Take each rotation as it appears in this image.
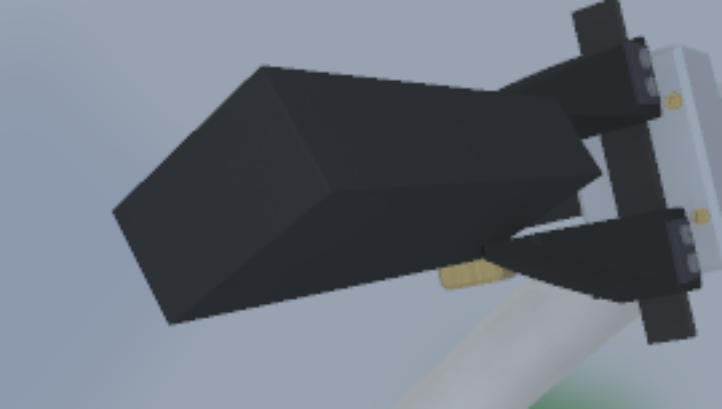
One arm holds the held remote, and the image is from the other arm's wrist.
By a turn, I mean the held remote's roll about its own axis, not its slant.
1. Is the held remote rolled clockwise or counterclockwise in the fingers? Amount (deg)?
Counterclockwise, 20 degrees
